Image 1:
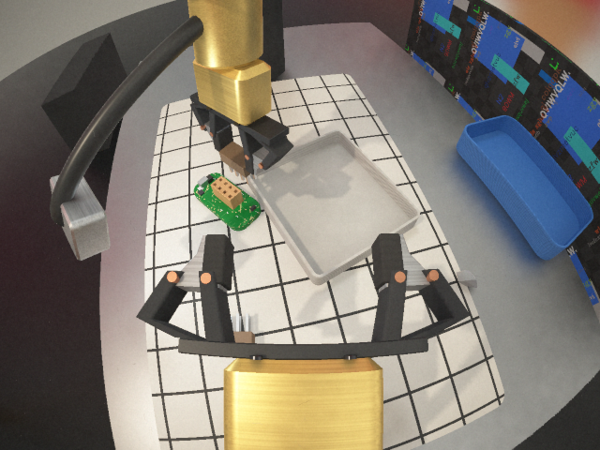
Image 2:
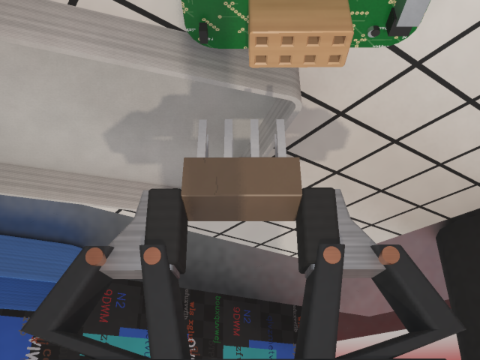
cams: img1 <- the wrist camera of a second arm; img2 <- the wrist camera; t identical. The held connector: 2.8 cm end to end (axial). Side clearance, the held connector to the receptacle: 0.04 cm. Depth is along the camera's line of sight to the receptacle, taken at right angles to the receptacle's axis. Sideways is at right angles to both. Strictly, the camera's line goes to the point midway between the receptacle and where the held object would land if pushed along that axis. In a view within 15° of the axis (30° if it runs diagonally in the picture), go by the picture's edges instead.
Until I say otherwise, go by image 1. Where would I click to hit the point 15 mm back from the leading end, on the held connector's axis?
(240, 164)
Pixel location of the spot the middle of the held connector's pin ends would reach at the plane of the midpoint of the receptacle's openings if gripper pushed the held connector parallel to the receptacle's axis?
(246, 188)
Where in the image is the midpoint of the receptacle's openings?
(225, 187)
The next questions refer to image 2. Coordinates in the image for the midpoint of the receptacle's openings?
(299, 51)
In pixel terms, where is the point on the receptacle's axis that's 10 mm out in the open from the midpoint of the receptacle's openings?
(301, 75)
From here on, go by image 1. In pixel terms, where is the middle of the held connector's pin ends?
(243, 174)
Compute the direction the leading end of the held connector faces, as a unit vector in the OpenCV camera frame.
[0.03, 0.50, 0.87]
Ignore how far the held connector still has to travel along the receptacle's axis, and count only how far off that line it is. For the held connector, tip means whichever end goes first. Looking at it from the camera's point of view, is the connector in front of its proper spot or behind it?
front
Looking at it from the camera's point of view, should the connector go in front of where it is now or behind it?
behind
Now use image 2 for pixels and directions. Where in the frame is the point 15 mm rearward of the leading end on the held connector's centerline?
(241, 169)
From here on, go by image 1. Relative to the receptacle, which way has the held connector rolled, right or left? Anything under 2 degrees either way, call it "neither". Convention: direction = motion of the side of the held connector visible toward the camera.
neither
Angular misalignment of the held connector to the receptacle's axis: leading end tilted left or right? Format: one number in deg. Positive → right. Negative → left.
1
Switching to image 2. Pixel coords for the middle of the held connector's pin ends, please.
(241, 129)
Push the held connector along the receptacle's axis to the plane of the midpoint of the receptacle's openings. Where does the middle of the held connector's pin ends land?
(241, 79)
